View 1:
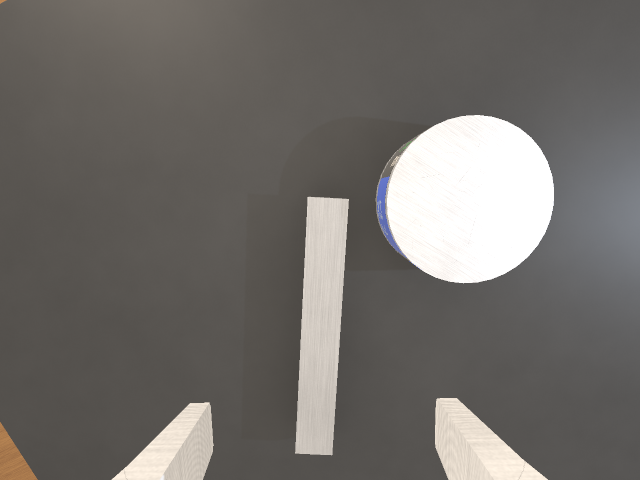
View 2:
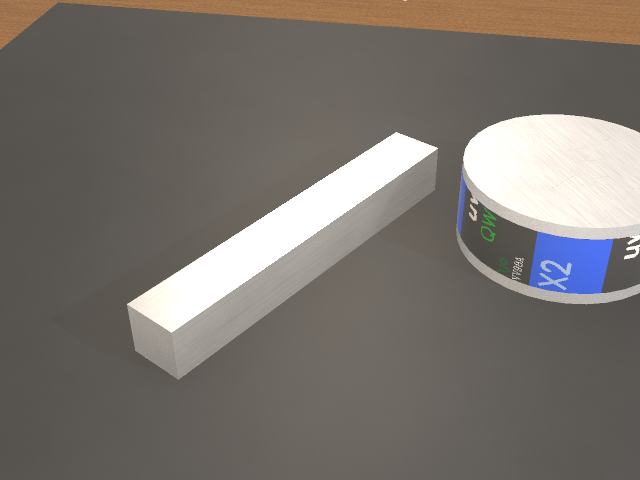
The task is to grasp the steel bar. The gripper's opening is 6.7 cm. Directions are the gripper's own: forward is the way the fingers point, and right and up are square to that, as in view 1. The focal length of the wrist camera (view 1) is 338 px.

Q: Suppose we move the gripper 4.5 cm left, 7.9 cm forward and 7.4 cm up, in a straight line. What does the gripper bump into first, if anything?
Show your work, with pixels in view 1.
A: Path of the gripper's tip: (323, 423) to (228, 183)
Height above the table: 11.5 cm to 3.6 cm
Nothing is in the way.
Answer: Nothing
